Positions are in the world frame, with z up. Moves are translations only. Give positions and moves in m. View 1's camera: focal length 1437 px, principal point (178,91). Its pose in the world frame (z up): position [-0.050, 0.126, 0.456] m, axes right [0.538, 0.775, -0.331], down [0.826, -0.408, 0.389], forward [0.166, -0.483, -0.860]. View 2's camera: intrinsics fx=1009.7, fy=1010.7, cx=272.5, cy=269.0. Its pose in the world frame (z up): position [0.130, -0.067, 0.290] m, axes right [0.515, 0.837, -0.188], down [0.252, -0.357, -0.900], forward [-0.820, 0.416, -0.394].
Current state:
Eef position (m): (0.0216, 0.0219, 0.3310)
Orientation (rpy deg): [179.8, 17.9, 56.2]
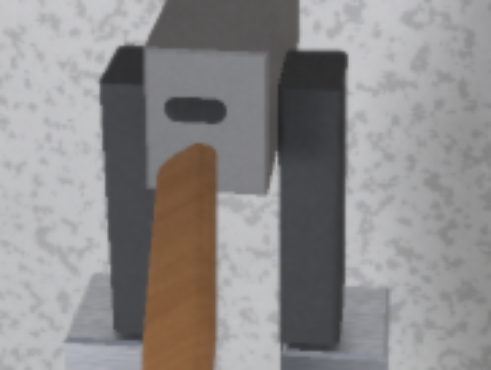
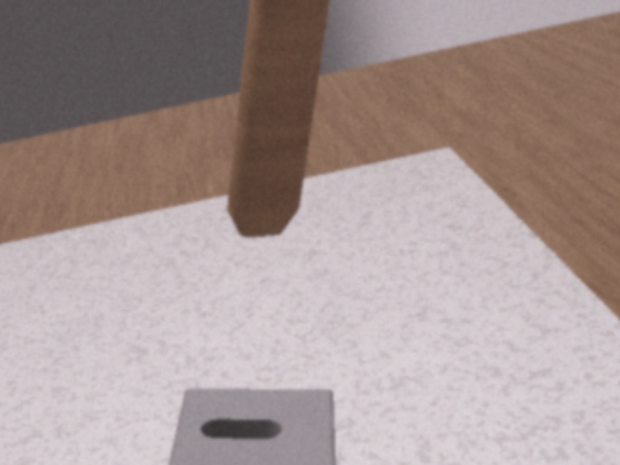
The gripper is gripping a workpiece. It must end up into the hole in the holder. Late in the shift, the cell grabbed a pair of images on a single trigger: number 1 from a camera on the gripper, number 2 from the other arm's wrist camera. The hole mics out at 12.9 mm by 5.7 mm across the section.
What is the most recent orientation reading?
[179.8, 17.9, 56.2]
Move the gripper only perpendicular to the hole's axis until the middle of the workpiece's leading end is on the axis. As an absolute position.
(0.0243, 0.0163, 0.3316)
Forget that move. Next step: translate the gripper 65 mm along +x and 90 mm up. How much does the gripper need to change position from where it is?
(0.0650, 0.0000, 0.0900)
